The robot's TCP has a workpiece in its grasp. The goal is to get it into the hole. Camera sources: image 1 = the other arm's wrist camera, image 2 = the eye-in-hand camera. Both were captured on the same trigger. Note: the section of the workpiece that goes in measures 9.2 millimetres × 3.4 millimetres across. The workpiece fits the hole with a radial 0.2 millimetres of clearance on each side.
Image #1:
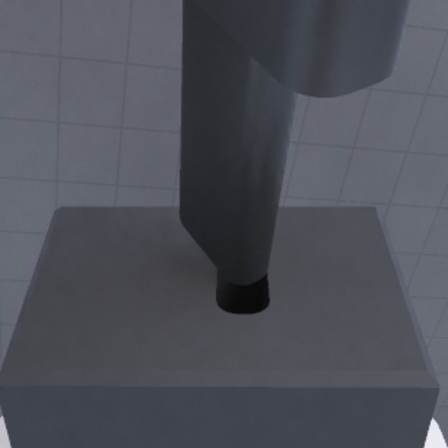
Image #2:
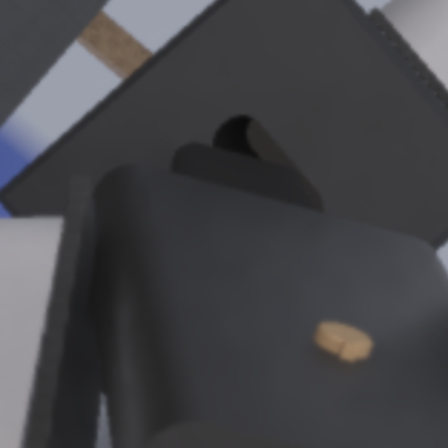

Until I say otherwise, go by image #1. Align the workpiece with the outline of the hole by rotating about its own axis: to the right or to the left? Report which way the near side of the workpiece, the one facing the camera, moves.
left
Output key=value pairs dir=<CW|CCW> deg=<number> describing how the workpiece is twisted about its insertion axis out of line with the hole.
dir=CCW deg=33
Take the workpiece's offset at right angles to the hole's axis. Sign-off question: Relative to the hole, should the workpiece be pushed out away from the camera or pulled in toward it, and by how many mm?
In toward the camera, 1 mm
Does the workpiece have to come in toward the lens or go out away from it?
in
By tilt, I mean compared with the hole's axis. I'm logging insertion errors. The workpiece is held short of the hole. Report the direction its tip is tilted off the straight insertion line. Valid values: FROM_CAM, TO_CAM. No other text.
FROM_CAM
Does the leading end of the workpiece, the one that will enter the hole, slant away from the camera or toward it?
away
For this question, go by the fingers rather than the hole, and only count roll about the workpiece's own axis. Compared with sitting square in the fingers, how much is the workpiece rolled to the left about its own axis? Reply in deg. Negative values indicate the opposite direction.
+18
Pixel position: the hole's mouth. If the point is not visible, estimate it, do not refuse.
(242, 277)
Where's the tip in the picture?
(222, 244)
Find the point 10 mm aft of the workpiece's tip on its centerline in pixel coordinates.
(231, 133)
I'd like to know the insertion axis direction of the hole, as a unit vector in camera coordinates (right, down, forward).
[0.01, 0.74, 0.67]
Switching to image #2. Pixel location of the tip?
(235, 176)
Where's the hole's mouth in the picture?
(267, 175)
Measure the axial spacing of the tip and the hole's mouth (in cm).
0.2
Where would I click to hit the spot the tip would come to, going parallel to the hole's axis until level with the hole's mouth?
(239, 174)
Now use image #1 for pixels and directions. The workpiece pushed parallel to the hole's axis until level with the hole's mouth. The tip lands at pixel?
(222, 267)
